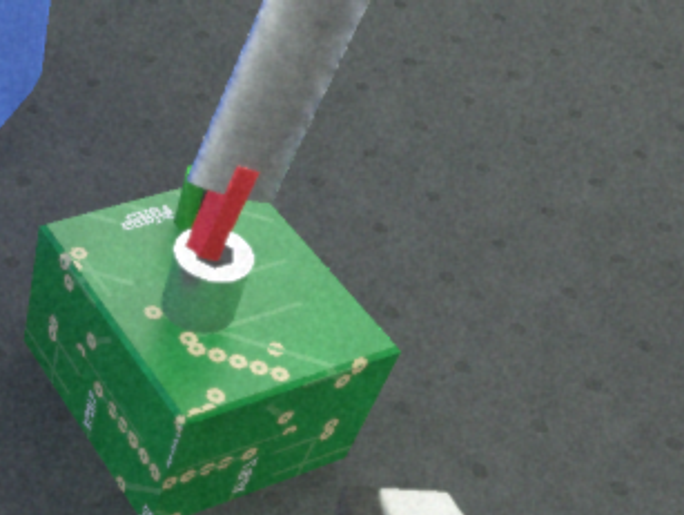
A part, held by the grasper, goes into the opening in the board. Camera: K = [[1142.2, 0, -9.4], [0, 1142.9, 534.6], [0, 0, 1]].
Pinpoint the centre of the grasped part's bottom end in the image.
(202, 250)
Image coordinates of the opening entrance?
(214, 253)
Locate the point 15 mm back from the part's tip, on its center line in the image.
(266, 110)
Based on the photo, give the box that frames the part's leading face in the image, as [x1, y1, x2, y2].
[183, 240, 220, 261]
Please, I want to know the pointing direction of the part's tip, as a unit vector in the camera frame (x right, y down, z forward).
[-0.30, 0.75, 0.59]
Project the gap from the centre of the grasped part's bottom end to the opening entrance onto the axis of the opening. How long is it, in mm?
2 mm
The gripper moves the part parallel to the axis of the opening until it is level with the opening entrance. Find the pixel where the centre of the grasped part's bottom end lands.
(197, 268)
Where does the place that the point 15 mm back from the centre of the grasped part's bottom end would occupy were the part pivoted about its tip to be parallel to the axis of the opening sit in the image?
(238, 126)
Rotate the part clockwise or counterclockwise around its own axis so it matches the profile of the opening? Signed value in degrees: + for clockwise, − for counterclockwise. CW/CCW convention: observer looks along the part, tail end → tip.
-18
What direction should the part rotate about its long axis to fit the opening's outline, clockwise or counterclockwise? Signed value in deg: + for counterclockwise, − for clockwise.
18
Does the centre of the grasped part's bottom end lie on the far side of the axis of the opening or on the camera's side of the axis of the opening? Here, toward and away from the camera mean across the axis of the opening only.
Camera's side
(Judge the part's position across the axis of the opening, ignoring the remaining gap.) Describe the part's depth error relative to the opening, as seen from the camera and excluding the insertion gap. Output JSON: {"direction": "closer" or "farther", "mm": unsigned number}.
{"direction": "closer", "mm": 3}
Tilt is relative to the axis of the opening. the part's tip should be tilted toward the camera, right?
no
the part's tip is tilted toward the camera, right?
yes
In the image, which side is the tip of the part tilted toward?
Left
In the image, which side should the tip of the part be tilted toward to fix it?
Right
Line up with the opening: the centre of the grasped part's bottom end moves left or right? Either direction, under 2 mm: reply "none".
none
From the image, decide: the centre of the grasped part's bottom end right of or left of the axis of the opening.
Left
